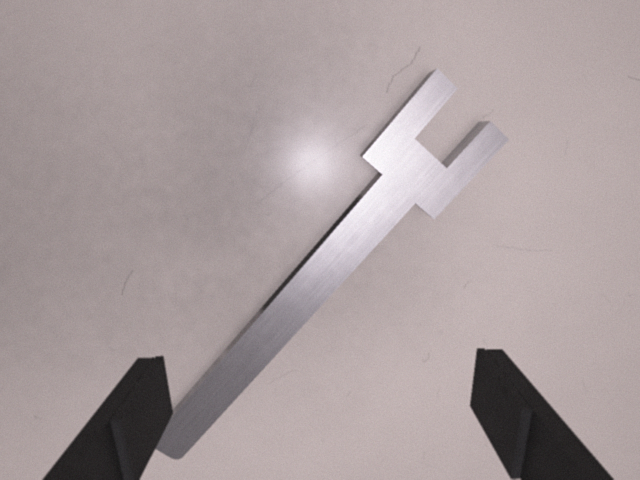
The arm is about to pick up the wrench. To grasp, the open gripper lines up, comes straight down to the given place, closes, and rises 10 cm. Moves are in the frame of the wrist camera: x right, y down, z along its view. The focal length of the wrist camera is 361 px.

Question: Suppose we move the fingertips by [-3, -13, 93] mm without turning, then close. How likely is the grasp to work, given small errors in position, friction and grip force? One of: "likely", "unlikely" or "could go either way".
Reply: could go either way

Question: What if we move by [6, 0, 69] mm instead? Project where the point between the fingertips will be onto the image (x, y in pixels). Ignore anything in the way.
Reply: [333, 327]

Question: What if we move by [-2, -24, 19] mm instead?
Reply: [314, 291]
